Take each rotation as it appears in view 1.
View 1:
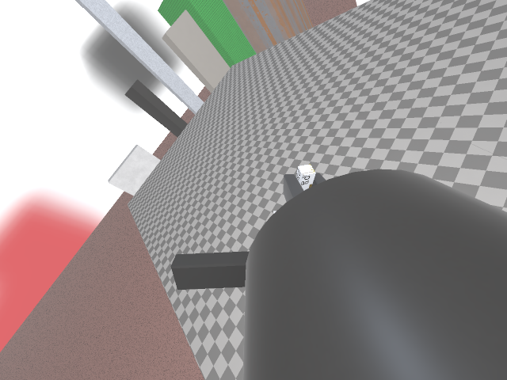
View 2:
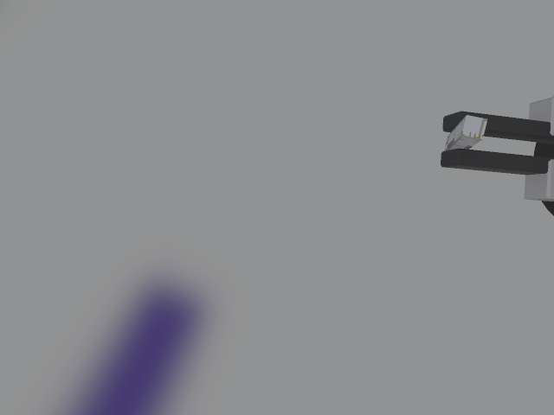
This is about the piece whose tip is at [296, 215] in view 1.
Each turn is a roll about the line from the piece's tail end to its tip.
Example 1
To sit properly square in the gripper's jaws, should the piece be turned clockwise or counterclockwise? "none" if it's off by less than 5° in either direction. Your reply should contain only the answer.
clockwise

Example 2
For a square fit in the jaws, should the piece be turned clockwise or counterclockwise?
clockwise
